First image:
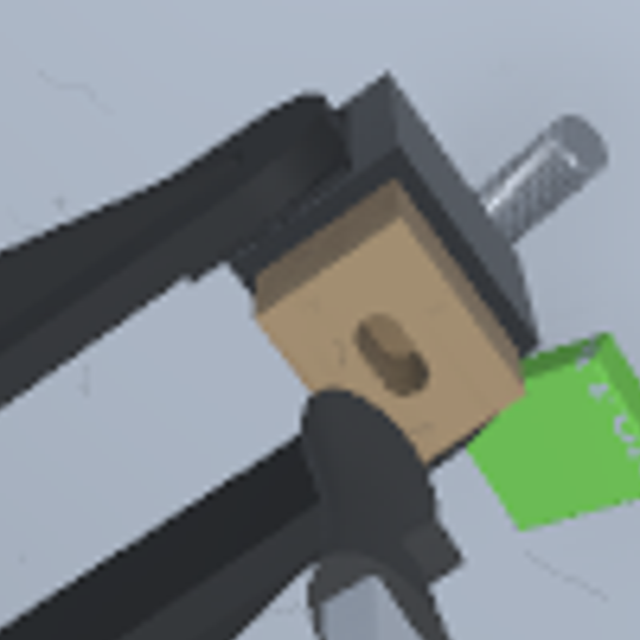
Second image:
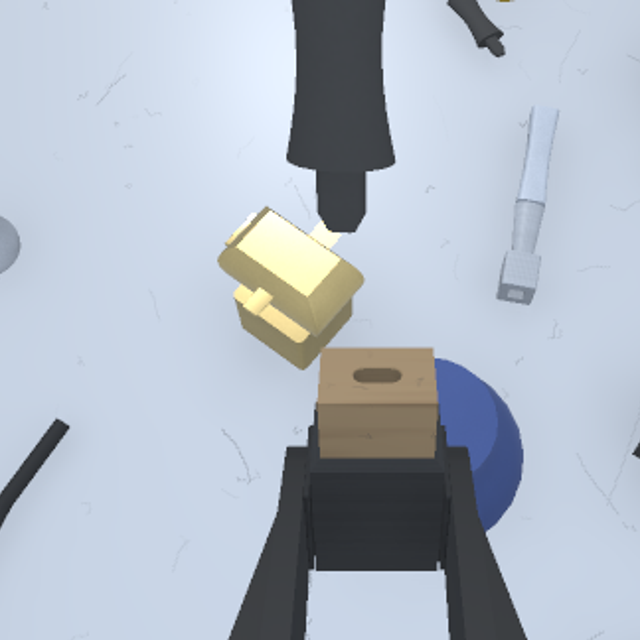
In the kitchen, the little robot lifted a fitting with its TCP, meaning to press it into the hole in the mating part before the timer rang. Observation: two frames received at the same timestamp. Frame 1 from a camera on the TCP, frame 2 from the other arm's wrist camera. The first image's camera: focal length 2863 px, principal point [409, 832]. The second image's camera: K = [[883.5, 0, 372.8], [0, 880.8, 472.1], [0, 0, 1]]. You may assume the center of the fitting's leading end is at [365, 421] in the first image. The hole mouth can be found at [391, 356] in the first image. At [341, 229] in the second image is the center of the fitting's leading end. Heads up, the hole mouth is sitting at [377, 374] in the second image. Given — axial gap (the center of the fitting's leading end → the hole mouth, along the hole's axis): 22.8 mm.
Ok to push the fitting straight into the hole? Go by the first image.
No. Roll the fitting 4° counterclockwise, as seen from its rear end. Shift the fitting 2.3 mm right and 3.9 mm farther from the camera. Then push it straight in.
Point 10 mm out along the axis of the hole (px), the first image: [396, 404]
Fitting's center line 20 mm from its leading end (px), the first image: [376, 541]
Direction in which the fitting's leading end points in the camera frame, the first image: [-0.05, -0.49, 0.87]
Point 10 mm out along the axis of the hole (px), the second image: [377, 315]
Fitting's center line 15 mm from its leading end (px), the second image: [339, 109]
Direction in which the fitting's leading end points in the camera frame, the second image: [-0.01, 0.73, 0.69]
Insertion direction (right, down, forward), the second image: [0.00, 0.73, 0.69]
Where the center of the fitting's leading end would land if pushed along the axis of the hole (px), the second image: [345, 375]
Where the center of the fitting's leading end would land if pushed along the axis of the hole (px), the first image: [356, 309]
